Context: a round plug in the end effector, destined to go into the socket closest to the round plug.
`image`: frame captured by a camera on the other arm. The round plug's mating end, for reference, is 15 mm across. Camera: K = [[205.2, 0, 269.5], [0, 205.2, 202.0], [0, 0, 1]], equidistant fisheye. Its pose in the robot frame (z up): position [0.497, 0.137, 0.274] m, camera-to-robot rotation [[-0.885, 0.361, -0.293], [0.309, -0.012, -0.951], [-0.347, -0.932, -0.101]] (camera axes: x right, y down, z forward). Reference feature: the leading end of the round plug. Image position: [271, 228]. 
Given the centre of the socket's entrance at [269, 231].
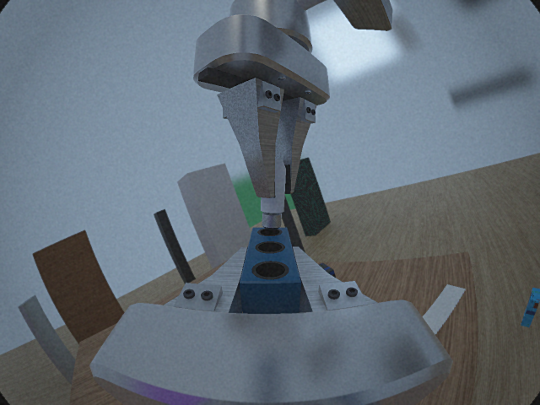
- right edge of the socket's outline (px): [279, 231]
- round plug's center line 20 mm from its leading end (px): [272, 202]
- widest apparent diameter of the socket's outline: 19 px
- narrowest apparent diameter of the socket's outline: 7 px
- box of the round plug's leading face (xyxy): [264, 226, 278, 230]
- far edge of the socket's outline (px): [269, 228]
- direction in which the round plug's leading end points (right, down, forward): [-0.04, 0.99, 0.15]
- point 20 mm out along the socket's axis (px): [269, 207]
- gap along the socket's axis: 3.6 mm
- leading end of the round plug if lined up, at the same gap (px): [269, 227]
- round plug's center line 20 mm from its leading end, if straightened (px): [271, 203]
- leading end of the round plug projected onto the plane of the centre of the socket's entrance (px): [271, 232]
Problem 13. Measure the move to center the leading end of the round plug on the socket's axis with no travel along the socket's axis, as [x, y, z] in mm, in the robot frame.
[0.7, -1.3, 0.5]
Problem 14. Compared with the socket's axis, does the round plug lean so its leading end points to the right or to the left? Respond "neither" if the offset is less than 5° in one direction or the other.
neither
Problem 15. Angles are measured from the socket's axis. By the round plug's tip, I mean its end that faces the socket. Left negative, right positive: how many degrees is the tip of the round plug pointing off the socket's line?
-3.1°
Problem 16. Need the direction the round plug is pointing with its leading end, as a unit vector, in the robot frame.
[0.35, -0.17, -0.92]
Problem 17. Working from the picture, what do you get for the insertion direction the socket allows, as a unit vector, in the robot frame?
[0.29, -0.20, -0.94]
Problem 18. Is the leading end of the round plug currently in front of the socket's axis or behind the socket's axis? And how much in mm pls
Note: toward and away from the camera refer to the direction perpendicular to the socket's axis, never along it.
Hard to tell from this view: somewhere between 5.0 mm in front and 5.0 mm behind. I'd look again from closer, or from another side.
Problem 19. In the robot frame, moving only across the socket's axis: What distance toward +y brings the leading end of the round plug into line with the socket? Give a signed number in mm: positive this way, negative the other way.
-1.3
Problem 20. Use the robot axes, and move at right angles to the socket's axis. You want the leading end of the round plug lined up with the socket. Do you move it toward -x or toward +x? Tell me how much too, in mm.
+x, 0.7 mm
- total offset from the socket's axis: 1.6 mm
